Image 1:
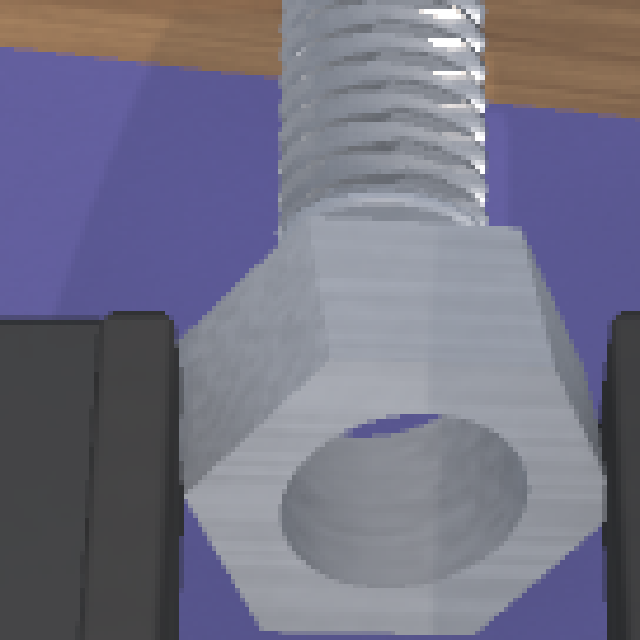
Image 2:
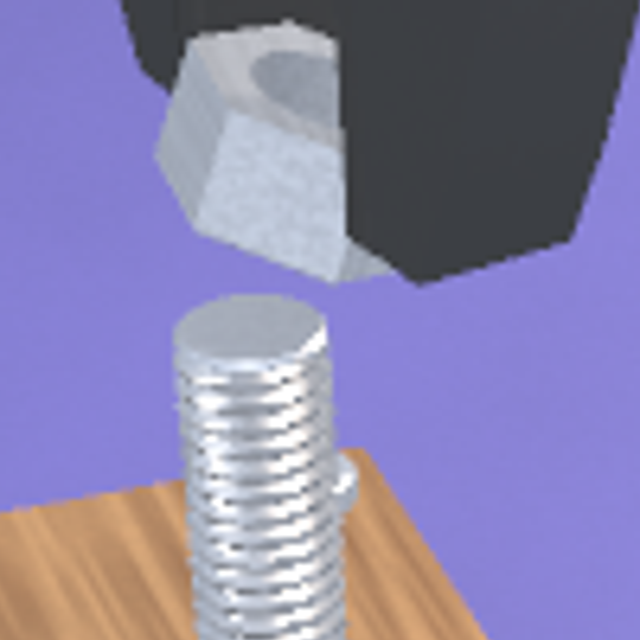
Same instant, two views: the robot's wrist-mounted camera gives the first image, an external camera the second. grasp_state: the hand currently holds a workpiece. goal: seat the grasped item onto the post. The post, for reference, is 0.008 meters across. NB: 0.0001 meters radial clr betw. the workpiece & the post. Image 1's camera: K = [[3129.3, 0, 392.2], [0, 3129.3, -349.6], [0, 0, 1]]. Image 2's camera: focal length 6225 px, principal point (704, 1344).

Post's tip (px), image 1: (382, 253)
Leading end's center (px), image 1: (377, 352)
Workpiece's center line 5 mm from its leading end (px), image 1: (397, 461)
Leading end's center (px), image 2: (292, 214)
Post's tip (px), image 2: (250, 327)
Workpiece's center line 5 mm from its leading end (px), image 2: (320, 125)
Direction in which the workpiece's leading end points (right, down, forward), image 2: [-0.31, 0.79, 0.53]
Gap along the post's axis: 5.3 mm
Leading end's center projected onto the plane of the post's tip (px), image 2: (298, 311)
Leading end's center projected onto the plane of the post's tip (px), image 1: (378, 215)
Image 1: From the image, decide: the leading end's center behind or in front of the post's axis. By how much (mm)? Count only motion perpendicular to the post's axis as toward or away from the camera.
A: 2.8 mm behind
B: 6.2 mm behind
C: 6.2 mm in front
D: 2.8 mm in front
D
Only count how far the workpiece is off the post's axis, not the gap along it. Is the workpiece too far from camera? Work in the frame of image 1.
No
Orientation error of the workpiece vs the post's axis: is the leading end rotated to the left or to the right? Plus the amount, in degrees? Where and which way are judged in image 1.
7.7° left
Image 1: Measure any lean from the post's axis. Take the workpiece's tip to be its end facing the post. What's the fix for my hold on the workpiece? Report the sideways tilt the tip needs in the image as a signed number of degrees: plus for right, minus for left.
7.7°
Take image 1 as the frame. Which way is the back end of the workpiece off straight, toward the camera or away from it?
Toward the camera, by 18.1°.
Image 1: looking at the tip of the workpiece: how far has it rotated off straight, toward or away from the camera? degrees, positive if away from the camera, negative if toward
+18.1°
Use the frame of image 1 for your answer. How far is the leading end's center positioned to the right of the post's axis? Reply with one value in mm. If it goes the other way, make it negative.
-0.2
